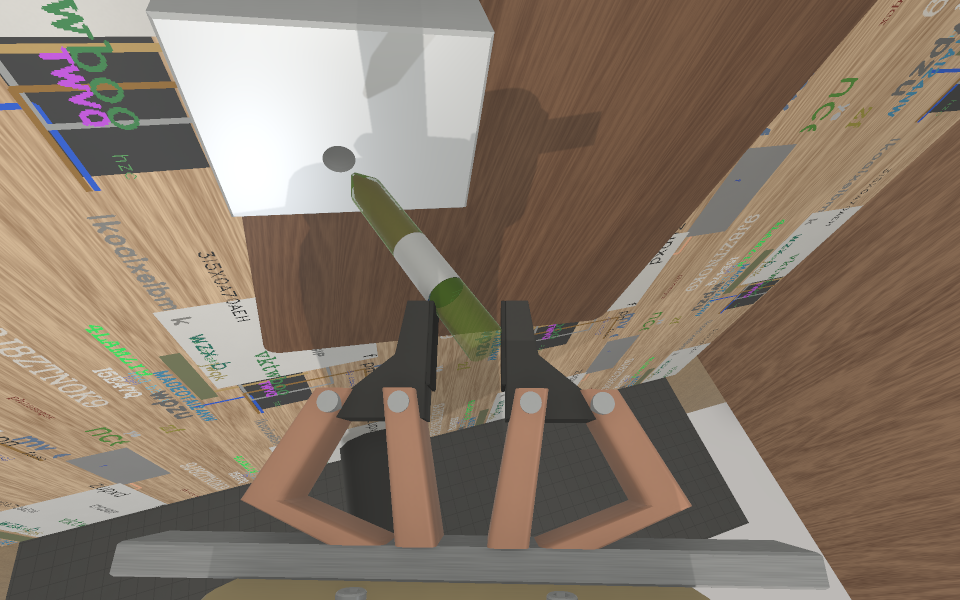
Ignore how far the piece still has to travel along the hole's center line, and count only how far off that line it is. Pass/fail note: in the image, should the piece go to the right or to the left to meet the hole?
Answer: To the left

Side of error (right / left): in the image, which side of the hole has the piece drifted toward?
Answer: Right

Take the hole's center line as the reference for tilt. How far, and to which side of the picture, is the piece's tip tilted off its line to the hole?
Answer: 20° to the left

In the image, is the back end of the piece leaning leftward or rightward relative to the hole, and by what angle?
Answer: Rightward, 20°

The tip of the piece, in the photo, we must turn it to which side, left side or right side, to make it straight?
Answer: right

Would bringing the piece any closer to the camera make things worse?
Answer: Yes

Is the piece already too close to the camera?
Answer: Yes

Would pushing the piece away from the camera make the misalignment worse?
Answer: No

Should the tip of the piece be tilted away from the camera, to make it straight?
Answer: No

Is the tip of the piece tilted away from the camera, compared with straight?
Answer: Yes
